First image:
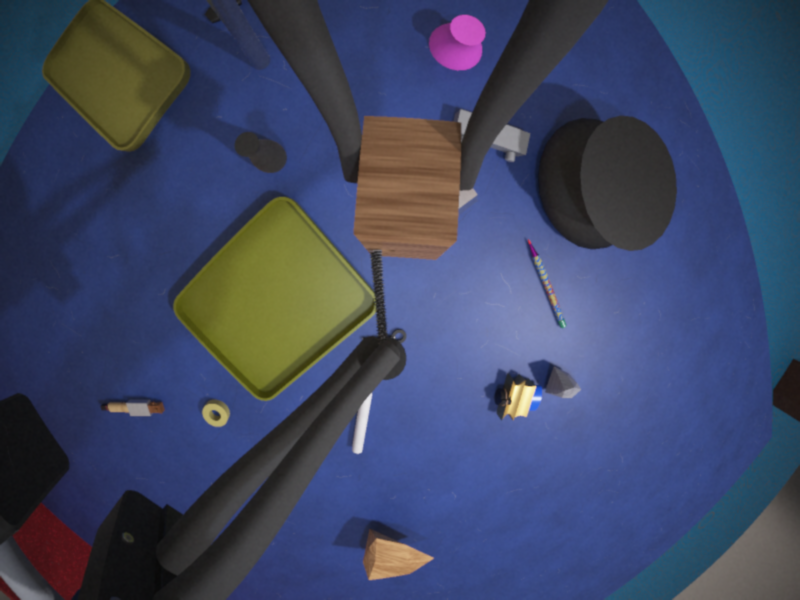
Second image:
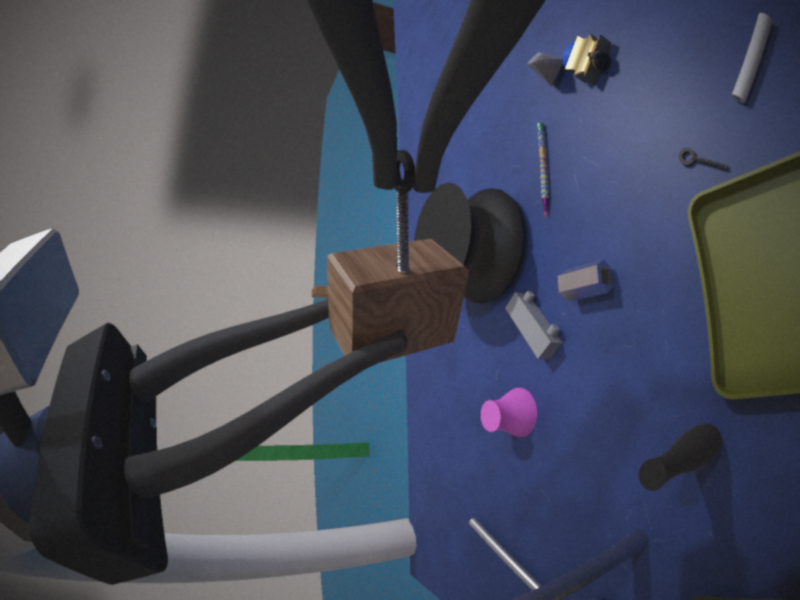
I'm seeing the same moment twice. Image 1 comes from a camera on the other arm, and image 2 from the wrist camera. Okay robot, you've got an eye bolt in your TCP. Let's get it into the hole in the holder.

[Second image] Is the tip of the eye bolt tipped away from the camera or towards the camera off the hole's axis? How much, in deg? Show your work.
Tip at [403, 270]
30 mm back along its center line: [402, 180]
If it were straight, that would be at [411, 183]
The difference has a component of 3.1 px away from the camera
At about 0.89 px/mm, that's 3.1 / 0.89 = 3.5 mm
Its rear end leans asin(3.5 / 30) = 7° that way, so its tip points towards the camera
=> 7 degrees towards
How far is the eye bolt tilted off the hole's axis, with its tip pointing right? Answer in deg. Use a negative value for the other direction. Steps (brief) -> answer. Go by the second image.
Tip at [403, 270]
30 mm back along its center line: [402, 180]
If it were straight, that would be at [411, 183]
The difference has a component of 10.2 px left
At about 3.32 px/mm, that's 10.2 / 3.32 = 3.1 mm
Its rear end leans asin(3.1 / 30) = 6° that way, so its tip points right
=> 6
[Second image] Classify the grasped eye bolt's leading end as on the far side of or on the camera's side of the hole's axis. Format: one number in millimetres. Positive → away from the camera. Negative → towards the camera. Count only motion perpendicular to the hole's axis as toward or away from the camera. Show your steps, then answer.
The second image: tip at [403, 270], hole at [403, 266]
The first image: tip at [375, 250], hole at [387, 250]
Let g be the gap along the axis, d the offset away from the second image's camera, and s the offset to the right in the second image
s ≈ 0.1 mm
In the second image it looks -1.5 mm out along the axis: 0.88 g + 0.48 d = -1.5
In the first image it looks -3.6 mm across the axis (right is positive): 0.89 d - 0.46 s = -3.6
Solving: g = 0.5 mm, d = -4.0 mm
=> -4.0
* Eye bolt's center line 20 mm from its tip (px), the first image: [381, 315]
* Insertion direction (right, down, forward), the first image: [0.07, -1.00, -0.04]
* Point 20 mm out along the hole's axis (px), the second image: [408, 211]
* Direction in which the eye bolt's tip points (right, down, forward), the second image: [0.02, 0.88, 0.47]
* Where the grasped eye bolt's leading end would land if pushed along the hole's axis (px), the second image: [403, 271]
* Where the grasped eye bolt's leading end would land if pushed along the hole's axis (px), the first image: [375, 248]
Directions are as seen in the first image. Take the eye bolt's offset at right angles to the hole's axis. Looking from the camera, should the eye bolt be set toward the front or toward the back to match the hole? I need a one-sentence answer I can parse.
It should be set toward the back.
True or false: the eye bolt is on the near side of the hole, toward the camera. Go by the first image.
True
